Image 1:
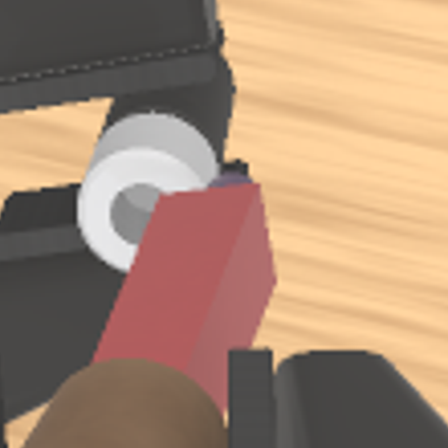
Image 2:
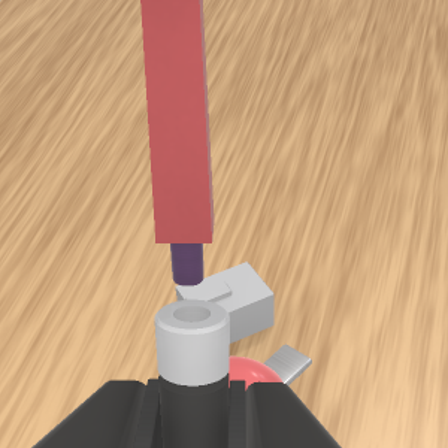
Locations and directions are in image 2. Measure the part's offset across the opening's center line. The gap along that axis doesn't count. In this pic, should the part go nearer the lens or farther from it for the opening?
Nearer

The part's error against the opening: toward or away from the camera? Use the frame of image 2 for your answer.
Away

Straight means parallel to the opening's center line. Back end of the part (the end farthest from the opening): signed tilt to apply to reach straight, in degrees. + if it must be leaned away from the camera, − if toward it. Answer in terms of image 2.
5°

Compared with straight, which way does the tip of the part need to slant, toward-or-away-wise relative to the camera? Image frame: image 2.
Toward the camera
